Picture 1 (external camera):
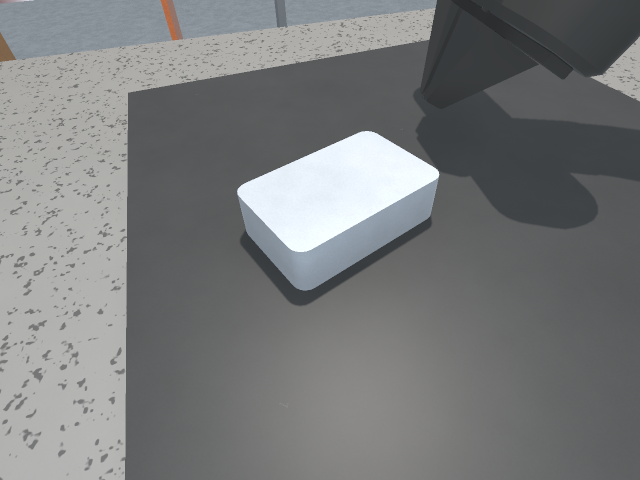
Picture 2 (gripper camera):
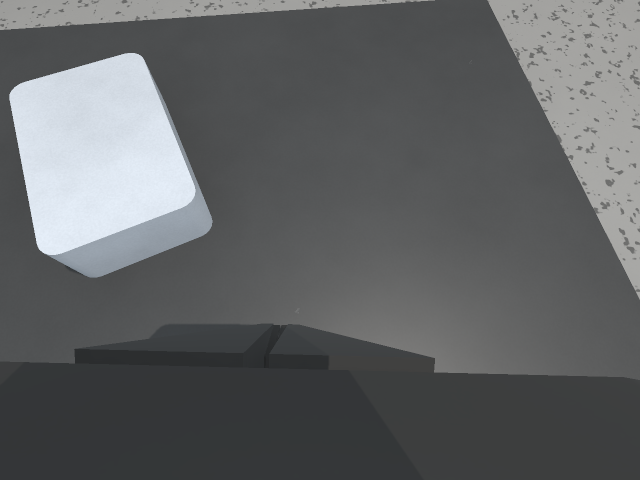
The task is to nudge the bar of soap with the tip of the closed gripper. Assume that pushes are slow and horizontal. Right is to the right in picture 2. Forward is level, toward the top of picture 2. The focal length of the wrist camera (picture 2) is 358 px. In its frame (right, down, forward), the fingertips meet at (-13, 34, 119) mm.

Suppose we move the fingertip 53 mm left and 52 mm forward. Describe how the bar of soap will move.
It slides along with almost no turn.
